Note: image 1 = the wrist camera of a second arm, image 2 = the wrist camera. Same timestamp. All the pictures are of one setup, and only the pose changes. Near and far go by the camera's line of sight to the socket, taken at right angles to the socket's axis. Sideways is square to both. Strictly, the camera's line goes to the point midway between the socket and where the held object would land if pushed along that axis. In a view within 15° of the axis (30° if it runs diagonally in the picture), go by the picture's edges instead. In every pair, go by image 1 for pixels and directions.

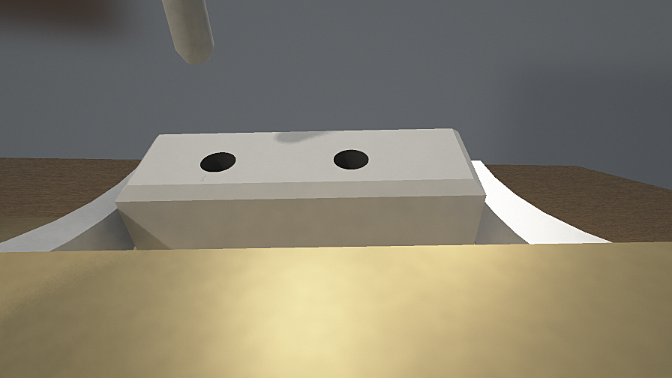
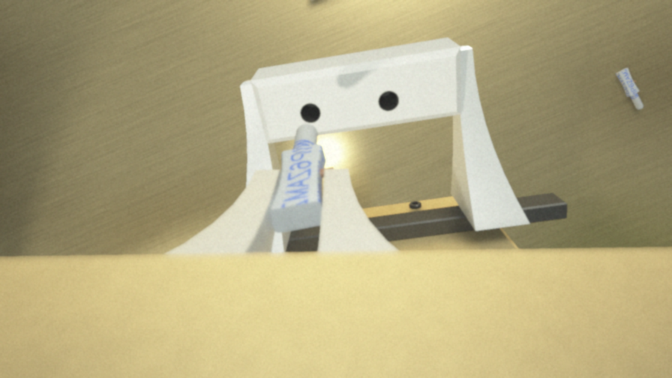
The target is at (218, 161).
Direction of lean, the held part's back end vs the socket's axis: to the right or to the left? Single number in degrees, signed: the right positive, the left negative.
0
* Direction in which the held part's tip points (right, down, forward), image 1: [0.02, 0.77, 0.64]
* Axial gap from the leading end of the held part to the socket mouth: 17.7 mm

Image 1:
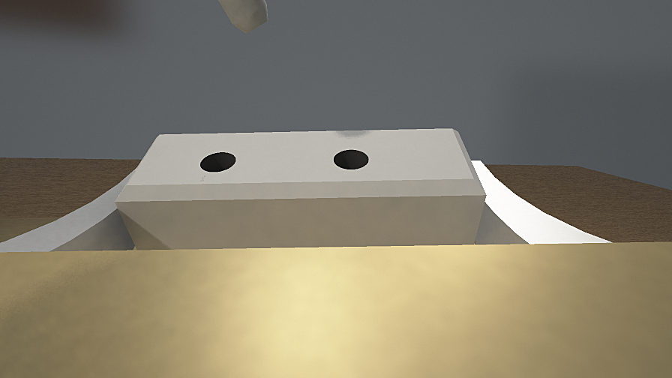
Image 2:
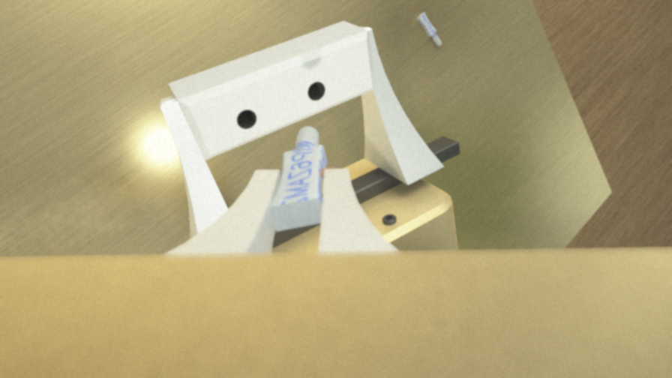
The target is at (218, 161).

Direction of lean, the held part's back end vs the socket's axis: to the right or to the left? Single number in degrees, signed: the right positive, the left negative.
-22
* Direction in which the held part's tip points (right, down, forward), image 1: [0.46, 0.79, 0.41]
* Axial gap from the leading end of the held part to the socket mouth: 22.3 mm

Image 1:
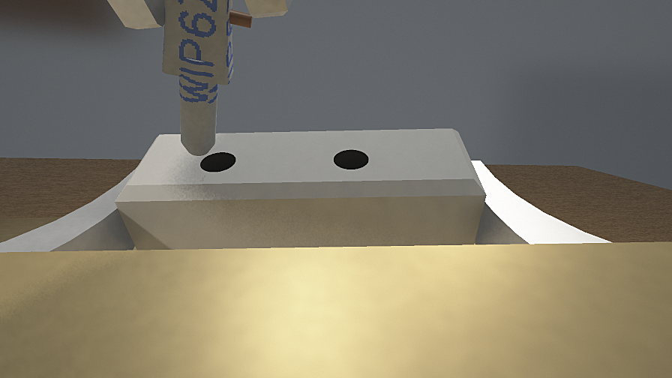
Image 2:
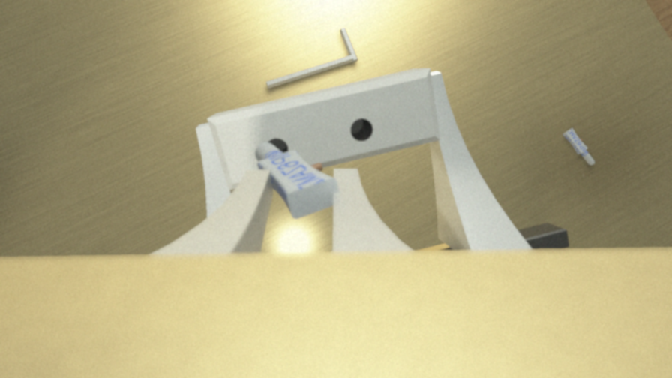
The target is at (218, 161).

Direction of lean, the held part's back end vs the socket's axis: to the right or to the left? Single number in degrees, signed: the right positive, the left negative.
12
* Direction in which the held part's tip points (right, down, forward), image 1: [-0.23, 0.70, 0.68]
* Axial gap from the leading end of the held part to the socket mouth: 2.3 mm
